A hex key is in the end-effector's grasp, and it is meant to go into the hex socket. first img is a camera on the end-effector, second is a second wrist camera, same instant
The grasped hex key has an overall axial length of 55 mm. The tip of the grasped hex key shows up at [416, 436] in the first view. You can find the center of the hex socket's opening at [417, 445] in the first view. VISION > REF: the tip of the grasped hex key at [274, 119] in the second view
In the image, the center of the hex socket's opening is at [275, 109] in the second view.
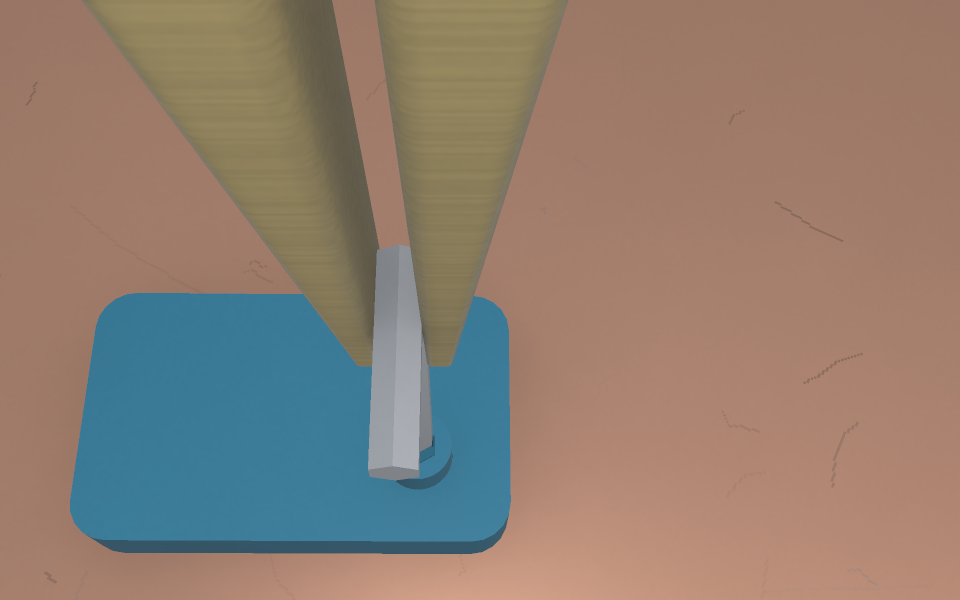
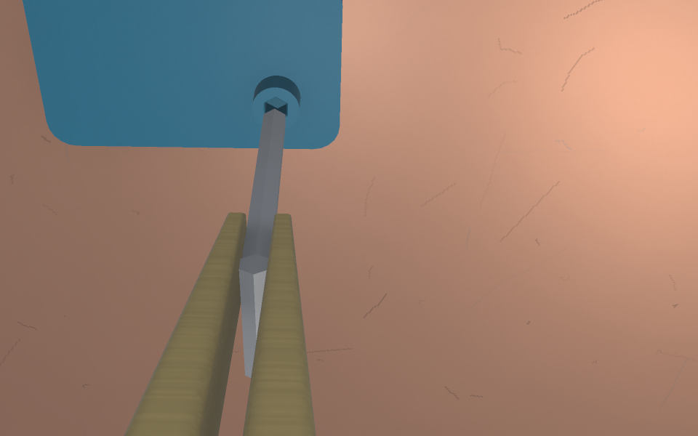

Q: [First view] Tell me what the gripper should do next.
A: It's lined up and straight, so guide it straight in.
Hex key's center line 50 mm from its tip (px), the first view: [401, 292]
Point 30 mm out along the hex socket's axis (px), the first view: [409, 375]
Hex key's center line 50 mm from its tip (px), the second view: [256, 265]
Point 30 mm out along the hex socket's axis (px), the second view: [266, 182]
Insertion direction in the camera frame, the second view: [-0.02, -0.55, 0.84]
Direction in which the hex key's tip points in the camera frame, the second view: [-0.02, -0.55, 0.84]
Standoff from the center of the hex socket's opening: 0.5 cm
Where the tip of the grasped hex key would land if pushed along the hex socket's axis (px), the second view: [275, 109]
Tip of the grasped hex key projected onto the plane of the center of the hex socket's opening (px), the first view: [417, 445]
